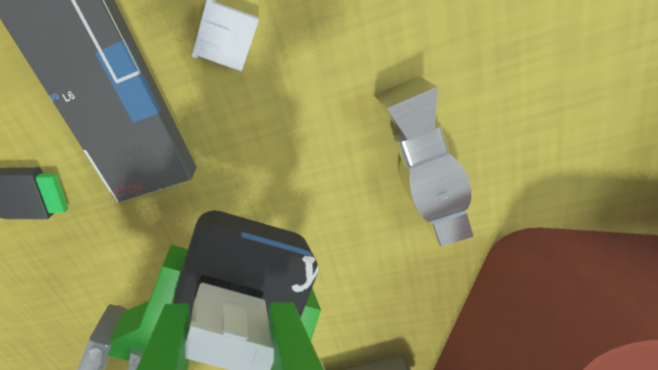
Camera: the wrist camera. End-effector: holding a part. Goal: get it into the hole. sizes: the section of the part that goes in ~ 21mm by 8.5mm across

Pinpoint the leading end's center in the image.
(229, 302)
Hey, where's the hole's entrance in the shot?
(229, 294)
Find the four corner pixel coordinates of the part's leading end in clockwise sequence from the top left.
(200, 281), (265, 299), (257, 323), (193, 305)
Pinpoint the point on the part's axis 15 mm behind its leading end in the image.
(229, 336)
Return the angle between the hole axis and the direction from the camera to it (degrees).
33
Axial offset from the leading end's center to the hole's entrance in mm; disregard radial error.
4 mm
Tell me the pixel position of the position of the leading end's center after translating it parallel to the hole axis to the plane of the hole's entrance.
(229, 294)
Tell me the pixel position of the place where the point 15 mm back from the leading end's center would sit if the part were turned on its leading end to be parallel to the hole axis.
(229, 336)
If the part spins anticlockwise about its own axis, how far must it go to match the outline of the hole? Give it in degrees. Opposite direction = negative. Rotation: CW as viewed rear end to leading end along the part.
0
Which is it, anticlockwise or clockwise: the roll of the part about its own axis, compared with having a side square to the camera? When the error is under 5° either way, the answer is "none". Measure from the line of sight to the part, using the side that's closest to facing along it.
clockwise
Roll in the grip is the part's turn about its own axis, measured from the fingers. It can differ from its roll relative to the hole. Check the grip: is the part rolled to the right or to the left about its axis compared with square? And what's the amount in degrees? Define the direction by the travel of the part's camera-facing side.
17° right
